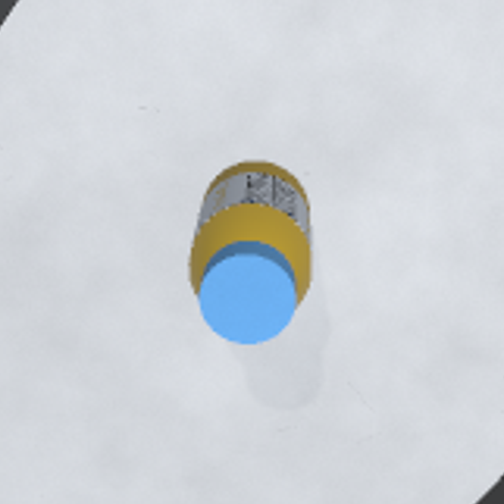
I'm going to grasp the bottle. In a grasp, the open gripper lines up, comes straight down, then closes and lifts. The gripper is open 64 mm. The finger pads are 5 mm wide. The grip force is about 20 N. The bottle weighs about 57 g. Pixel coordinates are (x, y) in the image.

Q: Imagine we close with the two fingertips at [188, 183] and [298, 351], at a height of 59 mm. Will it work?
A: Yes
